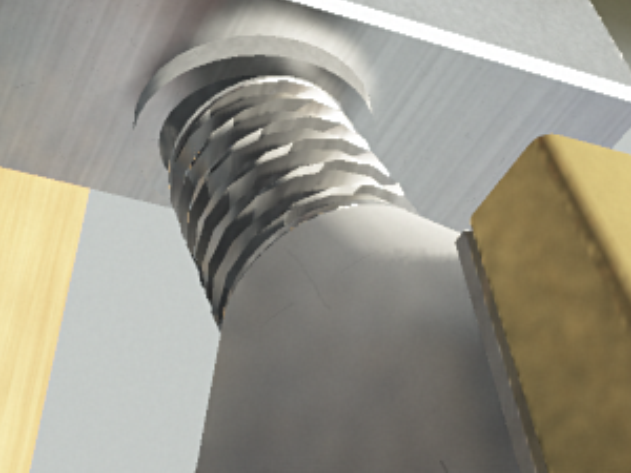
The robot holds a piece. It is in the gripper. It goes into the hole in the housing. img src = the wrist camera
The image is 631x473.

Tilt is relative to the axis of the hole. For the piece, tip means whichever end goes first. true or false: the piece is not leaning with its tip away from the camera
false
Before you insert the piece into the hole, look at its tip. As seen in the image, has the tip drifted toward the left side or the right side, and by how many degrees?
The left side, 16 degrees
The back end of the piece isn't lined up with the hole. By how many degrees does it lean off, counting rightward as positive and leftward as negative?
+16°
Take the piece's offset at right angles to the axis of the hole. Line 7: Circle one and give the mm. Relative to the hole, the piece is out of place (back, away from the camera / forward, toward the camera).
Forward, toward the camera, 2.8 mm
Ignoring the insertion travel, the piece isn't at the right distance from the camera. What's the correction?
Move it farther from the camera.
